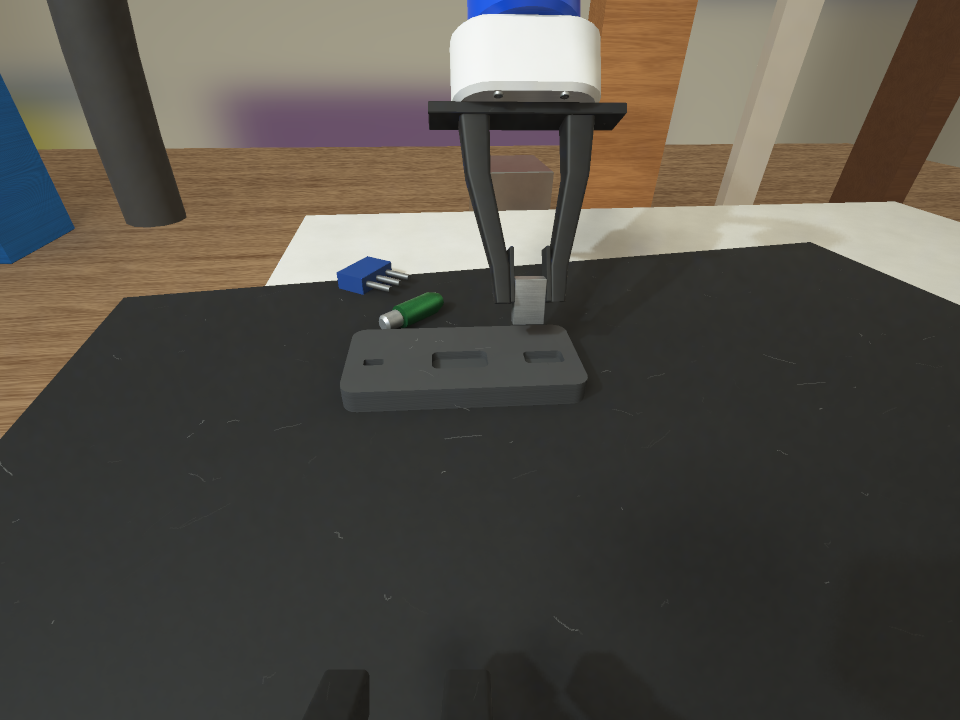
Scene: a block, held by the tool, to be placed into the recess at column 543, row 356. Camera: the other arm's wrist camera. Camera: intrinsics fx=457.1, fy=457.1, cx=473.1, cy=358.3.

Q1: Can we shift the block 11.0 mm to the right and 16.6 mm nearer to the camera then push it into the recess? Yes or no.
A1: No. Swing the block's rear end 8° nearer to the camera, pivoting on its bottom. Then make that move, and push it straight in.
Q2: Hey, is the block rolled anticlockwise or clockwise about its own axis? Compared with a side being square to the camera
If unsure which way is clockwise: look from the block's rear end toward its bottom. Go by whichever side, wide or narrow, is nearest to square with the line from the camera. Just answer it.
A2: Anticlockwise
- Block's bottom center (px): (527, 322)
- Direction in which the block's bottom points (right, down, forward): [-0.01, 0.90, 0.43]
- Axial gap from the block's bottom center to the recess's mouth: 11.1 mm
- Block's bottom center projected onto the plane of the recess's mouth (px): (525, 339)
